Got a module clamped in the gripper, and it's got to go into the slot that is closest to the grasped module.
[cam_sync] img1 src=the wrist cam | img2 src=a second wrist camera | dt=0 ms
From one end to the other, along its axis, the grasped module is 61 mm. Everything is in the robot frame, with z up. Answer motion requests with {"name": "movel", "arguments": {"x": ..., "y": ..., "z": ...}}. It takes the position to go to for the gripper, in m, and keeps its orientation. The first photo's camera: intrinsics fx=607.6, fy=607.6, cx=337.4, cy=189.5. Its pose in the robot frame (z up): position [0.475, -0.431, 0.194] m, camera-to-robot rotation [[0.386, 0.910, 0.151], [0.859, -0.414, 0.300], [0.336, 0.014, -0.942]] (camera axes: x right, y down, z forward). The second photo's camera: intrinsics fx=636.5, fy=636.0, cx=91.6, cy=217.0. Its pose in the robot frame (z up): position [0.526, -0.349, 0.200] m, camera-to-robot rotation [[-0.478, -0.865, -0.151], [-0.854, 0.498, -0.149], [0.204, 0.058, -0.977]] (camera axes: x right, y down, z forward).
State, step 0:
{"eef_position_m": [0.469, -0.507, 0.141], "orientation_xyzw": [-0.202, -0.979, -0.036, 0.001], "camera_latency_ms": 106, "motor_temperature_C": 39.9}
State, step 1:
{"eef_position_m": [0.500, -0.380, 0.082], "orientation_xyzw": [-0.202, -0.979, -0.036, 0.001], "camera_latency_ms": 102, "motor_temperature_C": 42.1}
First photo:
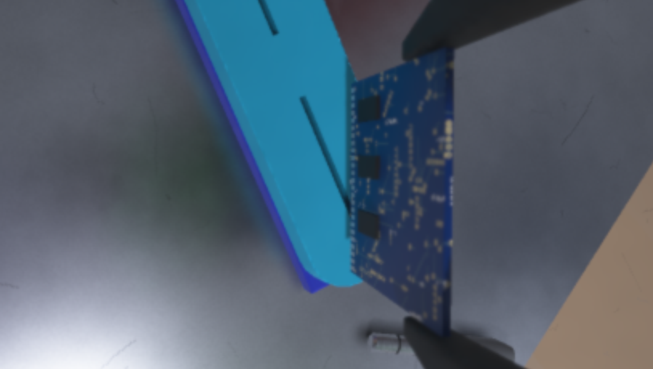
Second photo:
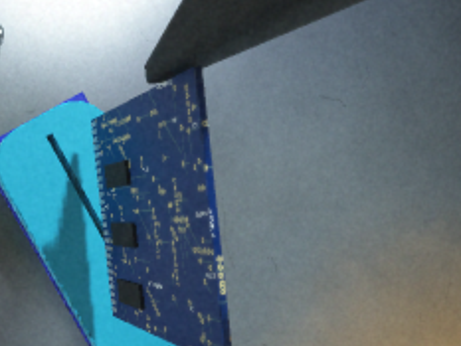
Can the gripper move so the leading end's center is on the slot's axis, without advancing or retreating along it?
{"name": "movel", "arguments": {"x": 0.500, "y": -0.380, "z": 0.082}}
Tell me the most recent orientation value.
[-0.202, -0.979, -0.036, 0.001]
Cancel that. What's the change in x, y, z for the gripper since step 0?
[0.031, 0.127, -0.059]
